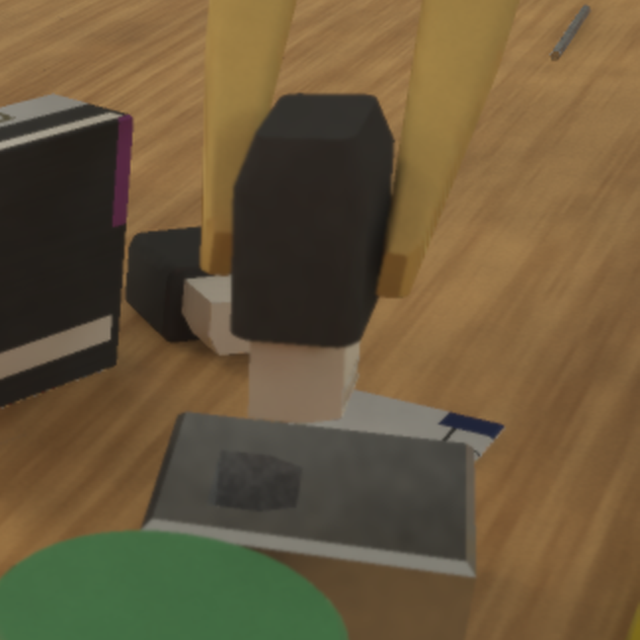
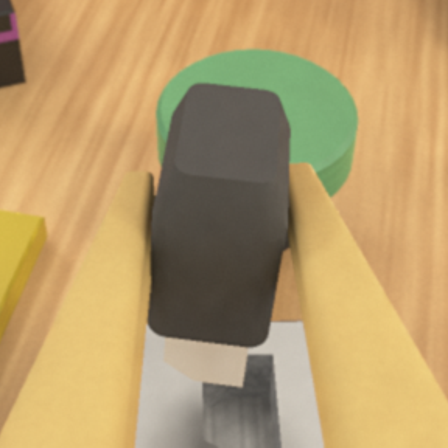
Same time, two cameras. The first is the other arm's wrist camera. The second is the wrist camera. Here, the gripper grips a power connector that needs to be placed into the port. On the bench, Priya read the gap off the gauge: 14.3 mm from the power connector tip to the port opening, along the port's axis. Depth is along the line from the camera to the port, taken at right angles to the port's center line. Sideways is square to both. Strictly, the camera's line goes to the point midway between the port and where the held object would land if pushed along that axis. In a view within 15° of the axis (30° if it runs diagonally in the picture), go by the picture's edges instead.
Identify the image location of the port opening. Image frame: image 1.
(256, 481)
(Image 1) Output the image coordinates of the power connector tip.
(305, 395)
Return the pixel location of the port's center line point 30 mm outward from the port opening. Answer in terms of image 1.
(280, 272)
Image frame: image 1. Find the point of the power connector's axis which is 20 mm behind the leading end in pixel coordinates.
(311, 250)
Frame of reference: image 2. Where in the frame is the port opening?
(240, 402)
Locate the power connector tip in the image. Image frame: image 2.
(207, 333)
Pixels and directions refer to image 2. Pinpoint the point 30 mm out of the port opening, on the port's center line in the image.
(245, 271)
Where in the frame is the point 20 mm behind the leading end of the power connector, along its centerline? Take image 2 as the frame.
(218, 232)
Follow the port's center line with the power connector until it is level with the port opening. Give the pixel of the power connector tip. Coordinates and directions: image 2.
(207, 391)
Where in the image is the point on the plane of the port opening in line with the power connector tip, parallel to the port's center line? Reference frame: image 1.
(293, 493)
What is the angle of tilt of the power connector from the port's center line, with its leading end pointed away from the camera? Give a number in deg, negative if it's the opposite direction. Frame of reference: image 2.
-2.5
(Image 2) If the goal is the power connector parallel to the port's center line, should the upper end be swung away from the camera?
no
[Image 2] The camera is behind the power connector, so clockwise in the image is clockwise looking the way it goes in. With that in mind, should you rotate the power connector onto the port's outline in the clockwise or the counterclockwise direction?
Rotate it in the counterclockwise direction.
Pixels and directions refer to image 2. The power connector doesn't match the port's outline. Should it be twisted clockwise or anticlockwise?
anticlockwise
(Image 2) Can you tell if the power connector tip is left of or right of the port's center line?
left
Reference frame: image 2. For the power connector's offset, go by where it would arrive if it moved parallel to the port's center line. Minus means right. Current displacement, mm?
5 mm
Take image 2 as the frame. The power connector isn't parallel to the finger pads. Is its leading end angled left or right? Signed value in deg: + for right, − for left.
-7.1
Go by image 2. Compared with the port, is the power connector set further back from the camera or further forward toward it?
Further back
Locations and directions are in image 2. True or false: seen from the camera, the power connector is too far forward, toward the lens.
False
